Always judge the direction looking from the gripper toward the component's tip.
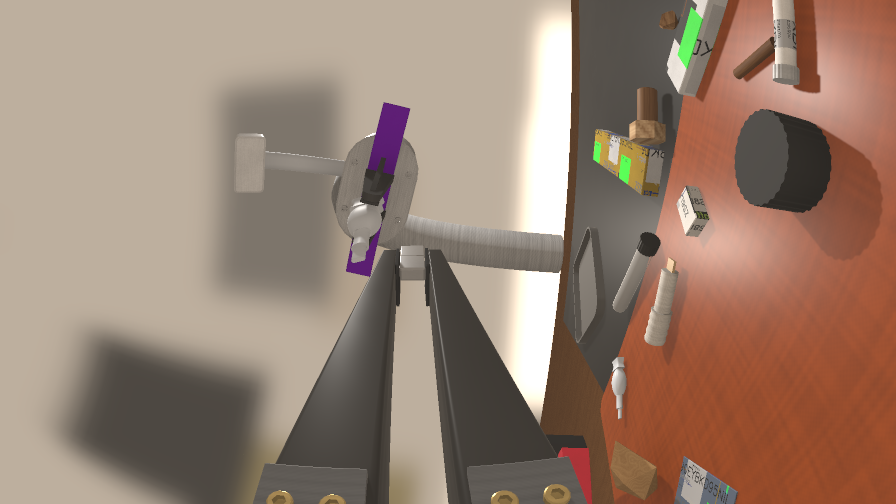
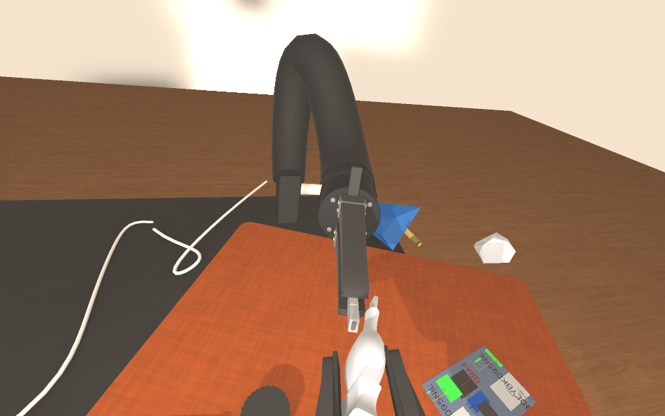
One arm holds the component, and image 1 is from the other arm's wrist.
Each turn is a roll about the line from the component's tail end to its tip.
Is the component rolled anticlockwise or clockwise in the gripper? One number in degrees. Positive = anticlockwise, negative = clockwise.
-30
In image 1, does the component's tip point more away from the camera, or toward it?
toward
